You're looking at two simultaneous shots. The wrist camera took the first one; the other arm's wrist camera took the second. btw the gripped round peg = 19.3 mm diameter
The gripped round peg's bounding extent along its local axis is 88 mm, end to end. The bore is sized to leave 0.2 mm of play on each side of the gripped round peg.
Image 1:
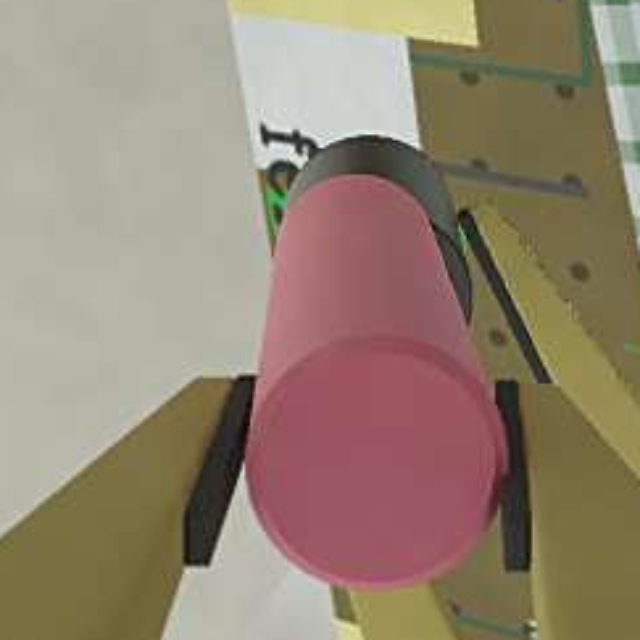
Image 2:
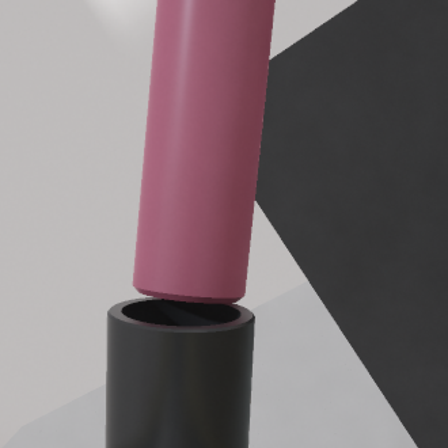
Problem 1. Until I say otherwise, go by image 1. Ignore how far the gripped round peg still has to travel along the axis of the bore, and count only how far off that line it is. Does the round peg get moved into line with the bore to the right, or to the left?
right
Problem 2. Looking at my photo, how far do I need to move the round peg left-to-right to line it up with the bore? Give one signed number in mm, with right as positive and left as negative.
+2.0 mm
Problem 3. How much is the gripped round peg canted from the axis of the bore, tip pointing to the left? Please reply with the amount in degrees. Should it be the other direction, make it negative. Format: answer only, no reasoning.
+1
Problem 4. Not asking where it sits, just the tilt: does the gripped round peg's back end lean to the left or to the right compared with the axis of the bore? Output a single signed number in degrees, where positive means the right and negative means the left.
+1
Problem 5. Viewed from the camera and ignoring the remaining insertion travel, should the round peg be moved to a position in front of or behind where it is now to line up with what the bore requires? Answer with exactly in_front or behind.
behind
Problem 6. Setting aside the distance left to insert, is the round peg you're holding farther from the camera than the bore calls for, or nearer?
Nearer
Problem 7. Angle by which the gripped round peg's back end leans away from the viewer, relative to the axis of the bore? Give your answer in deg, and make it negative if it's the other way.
-7
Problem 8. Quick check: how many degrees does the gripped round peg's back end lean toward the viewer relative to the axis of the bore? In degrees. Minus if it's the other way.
+7
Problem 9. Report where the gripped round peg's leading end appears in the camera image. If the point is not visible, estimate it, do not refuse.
[355, 252]
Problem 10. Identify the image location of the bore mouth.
[374, 301]
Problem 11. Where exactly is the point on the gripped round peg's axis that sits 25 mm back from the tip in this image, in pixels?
[359, 293]
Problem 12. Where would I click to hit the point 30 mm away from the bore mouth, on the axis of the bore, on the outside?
[381, 392]
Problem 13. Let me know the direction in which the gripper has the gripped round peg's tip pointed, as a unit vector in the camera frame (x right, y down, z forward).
[-0.08, -0.10, 0.99]
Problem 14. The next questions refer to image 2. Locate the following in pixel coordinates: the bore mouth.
[181, 311]
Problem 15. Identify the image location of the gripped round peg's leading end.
[188, 296]
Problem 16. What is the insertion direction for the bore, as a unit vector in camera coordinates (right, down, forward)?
[-0.03, 0.97, 0.23]
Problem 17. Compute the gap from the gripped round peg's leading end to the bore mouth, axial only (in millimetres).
1.2 mm
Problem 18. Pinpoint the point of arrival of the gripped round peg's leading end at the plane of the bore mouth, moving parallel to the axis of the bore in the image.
[187, 302]
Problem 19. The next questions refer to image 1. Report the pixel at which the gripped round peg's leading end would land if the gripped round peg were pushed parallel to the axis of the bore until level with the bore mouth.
[355, 249]
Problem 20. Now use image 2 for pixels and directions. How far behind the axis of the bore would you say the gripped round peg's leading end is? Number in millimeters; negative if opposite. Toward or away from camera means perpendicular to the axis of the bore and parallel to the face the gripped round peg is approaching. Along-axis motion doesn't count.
+6.9
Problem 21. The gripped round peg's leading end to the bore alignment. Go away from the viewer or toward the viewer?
Toward
